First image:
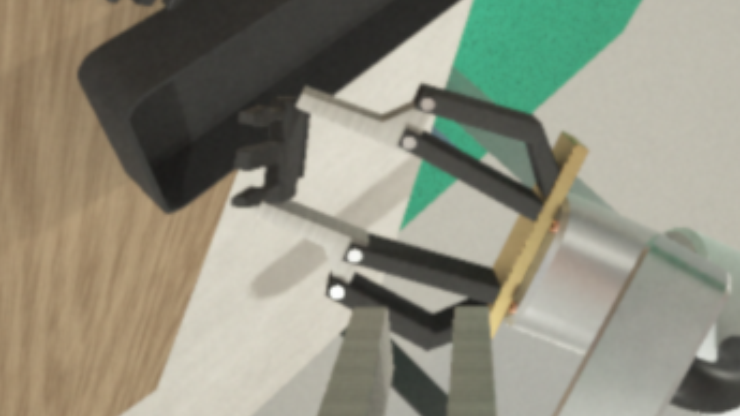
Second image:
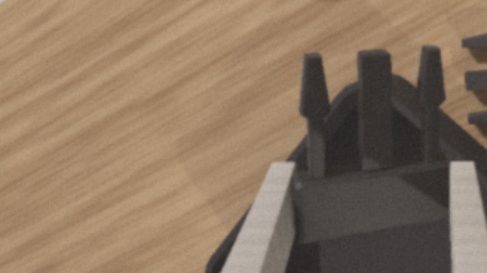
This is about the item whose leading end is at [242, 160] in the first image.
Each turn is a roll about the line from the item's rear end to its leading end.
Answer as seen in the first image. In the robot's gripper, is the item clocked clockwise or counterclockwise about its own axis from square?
Counterclockwise
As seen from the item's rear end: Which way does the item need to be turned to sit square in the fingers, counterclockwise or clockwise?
Counterclockwise
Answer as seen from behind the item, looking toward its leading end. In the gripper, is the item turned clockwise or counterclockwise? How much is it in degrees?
19° clockwise
